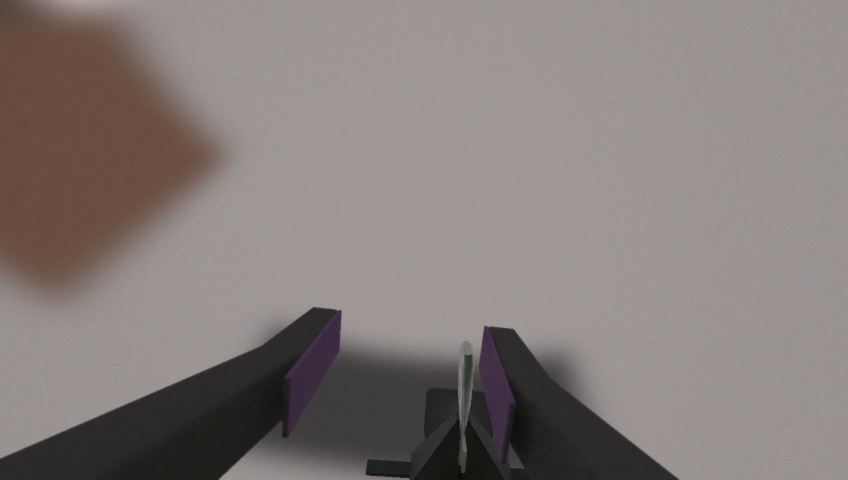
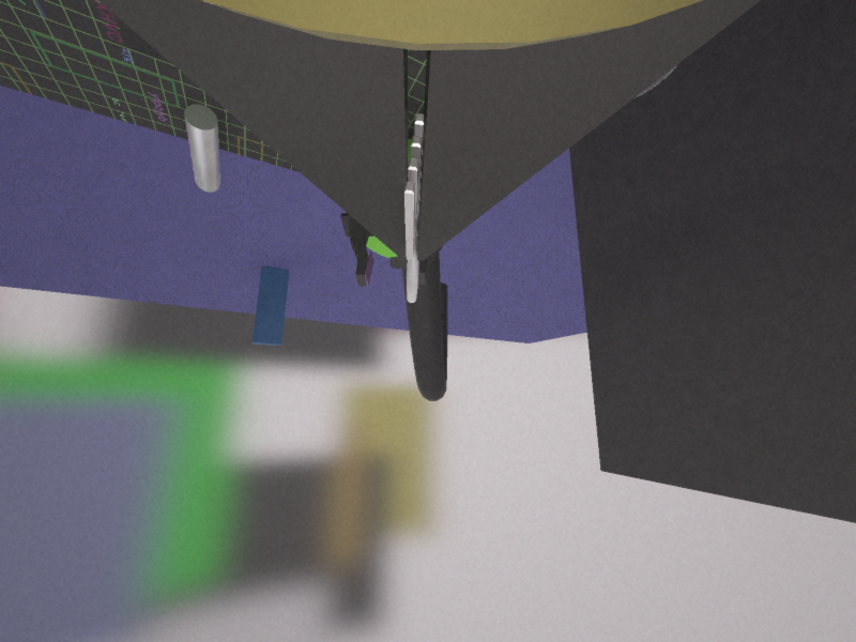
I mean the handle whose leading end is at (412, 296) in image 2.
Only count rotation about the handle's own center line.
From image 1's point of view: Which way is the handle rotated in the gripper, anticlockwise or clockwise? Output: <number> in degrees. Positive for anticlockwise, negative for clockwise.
6
